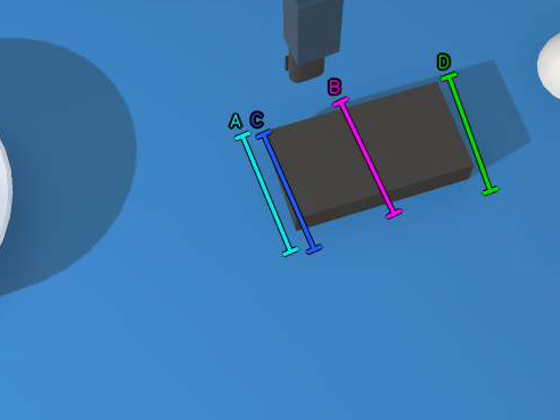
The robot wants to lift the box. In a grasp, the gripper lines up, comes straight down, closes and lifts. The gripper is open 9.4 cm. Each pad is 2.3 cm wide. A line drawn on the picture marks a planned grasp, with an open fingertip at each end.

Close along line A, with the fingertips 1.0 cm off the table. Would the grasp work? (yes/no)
no
